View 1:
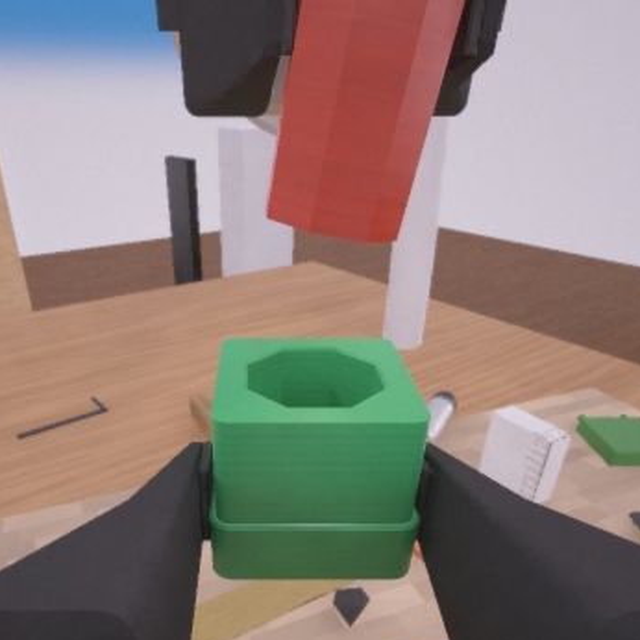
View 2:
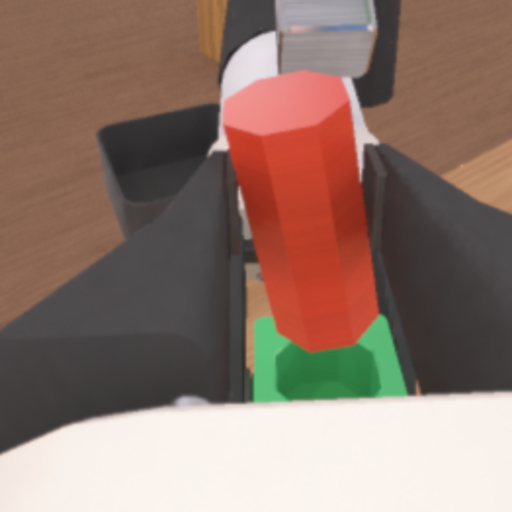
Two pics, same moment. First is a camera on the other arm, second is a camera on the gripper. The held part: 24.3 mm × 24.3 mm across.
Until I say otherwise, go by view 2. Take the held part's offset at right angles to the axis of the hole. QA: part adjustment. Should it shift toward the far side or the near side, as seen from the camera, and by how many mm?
Far side, 5.5 mm
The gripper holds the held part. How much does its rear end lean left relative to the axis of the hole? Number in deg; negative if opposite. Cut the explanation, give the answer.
9.4
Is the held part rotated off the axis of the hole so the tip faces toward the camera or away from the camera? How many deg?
away, 2.5 degrees
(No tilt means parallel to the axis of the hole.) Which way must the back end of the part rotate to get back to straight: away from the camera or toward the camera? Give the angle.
Away from the camera, 2.5°
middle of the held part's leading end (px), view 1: (328, 224)
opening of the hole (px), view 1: (313, 373)
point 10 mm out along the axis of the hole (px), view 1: (315, 328)
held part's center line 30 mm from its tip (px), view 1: (371, 30)
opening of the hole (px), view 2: (326, 370)
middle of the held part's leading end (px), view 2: (324, 308)
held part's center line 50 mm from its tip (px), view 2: (290, 133)
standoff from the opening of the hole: 28.5 mm
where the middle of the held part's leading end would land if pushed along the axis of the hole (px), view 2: (321, 386)
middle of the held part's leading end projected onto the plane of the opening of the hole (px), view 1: (320, 363)
